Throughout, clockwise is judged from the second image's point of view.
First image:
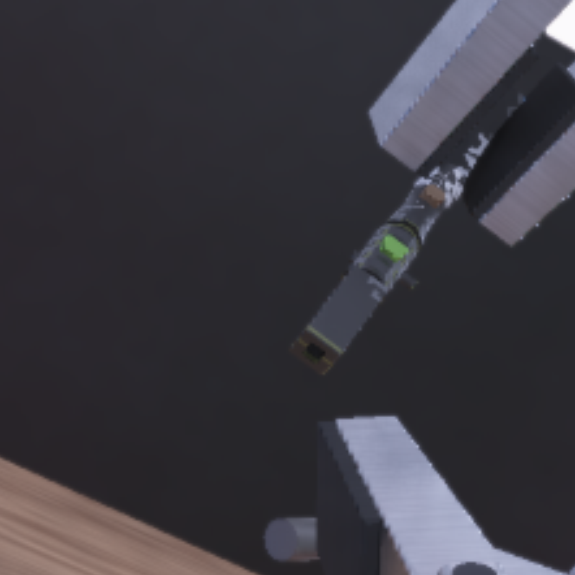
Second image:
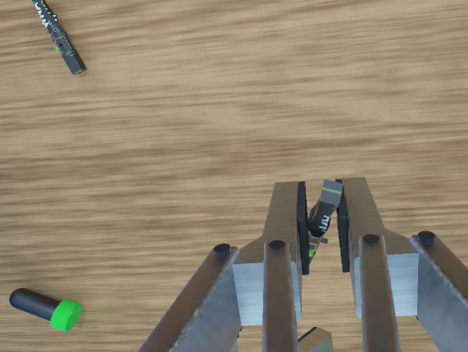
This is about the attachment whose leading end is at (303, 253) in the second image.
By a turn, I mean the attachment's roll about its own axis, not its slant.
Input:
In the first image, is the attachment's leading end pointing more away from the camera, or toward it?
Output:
Toward
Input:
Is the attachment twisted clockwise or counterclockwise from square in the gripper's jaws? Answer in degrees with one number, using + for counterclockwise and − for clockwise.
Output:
-15.1
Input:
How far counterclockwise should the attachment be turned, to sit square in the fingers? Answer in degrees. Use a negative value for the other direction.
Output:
15.1
